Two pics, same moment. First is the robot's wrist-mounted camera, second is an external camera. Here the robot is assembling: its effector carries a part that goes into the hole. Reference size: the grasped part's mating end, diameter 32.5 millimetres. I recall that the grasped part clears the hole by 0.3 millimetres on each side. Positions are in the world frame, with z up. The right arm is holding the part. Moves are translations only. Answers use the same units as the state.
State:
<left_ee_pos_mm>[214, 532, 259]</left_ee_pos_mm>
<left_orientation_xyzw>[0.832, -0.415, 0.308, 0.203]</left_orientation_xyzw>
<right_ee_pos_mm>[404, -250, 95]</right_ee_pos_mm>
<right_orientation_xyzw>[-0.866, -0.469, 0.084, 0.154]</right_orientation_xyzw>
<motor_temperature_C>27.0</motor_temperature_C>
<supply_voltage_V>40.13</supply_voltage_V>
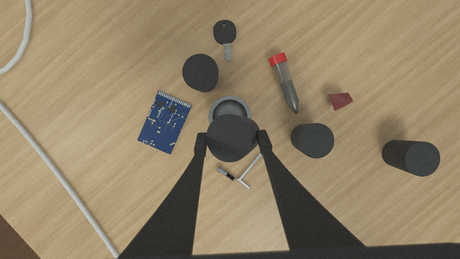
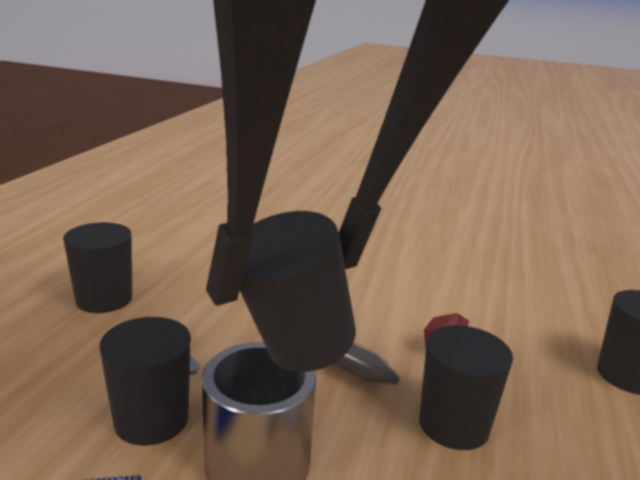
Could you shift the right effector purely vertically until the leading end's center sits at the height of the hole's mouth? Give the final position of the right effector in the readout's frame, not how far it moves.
[404, -250, 73]
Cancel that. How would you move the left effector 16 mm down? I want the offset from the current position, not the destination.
[0, 0, -16]
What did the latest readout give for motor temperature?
27.0 C
